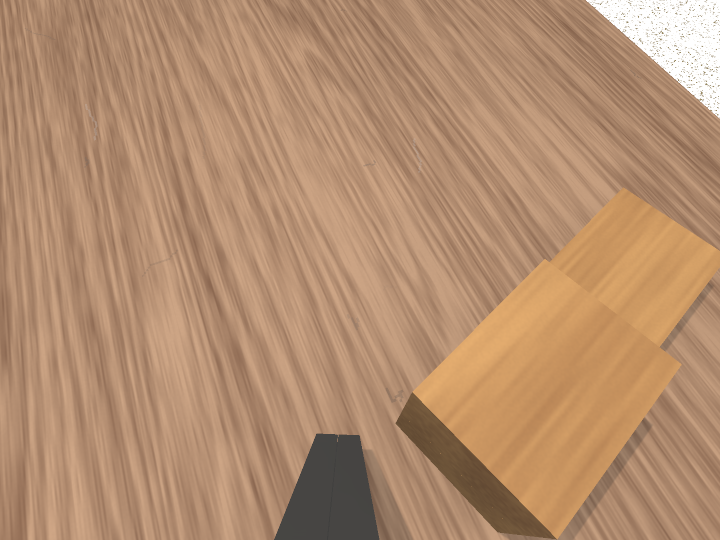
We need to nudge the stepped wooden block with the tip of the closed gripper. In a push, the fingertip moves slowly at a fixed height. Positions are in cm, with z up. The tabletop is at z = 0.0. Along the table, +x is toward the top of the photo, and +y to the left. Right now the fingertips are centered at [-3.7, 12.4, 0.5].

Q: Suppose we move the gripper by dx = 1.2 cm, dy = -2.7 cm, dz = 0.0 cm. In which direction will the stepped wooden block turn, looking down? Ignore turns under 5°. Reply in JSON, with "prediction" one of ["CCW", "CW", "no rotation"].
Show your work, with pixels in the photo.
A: The push goes from [337, 462] to [434, 415].
In the photo, it goes mostly right.
The center of mass is at [556, 353]. Projected to the push's height, it's at [543, 364].
The push's line passes through the center of mass.
Pushing right, through the center of mass, slides it with almost no turn.
Answer: {"prediction": "no rotation"}

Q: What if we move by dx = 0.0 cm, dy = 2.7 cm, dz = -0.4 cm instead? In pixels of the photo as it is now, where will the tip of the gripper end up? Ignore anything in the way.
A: [238, 463]

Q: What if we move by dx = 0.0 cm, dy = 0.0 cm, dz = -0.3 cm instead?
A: [337, 463]

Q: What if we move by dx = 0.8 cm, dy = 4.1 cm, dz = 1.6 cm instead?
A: [168, 420]
